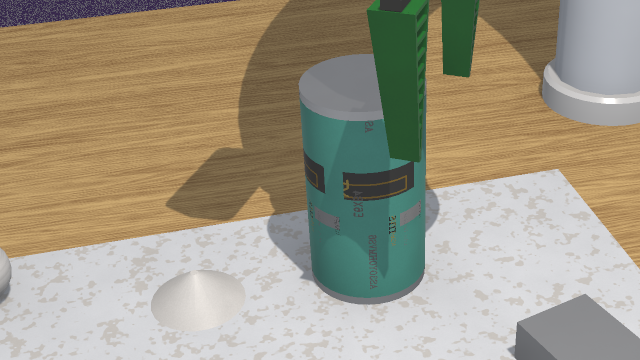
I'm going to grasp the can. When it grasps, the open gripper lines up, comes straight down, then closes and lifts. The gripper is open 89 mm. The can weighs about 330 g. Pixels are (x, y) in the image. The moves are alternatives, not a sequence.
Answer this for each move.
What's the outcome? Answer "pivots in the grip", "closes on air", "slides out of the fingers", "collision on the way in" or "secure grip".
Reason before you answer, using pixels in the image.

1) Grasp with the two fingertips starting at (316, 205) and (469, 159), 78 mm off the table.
Way in: clear.
The fingers overlap it by 44 mm from their tips.
They meet a corner or a slope.
That's too steep for friction to hold.
Answer: slides out of the fingers

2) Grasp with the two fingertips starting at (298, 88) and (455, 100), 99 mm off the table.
Way in: clear.
The fingers overlap it by 23 mm from their tips.
They meet a corner or a slope.
That's too steep for friction to hold.
Answer: slides out of the fingers

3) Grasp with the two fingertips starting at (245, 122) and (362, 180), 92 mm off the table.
Way in: clear.
The fingers overlap it by 30 mm from their tips.
They meet a corner or a slope.
That's too steep for friction to hold.
Answer: slides out of the fingers

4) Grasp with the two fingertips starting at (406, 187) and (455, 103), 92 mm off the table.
Way in: clear.
The fingers overlap it by 30 mm from their tips.
They meet a corner or a slope.
That's too steep for friction to hold.
Answer: slides out of the fingers

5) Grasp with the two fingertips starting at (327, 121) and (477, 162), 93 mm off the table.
Way in: a finger hits the can at (327, 67).
Answer: collision on the way in

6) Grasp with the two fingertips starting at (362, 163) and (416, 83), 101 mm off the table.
Way in: clear.
The fingers overlap it by 21 mm from their tips.
Width at the pads: 63 mm
Once gripped, the pads press on it about 15° from head-on.
Weight: about 330 g
Center of mass: (365, 180), 15 mm horizontally from the middle of where it's gripped
The pads can hold that.
Answer: secure grip
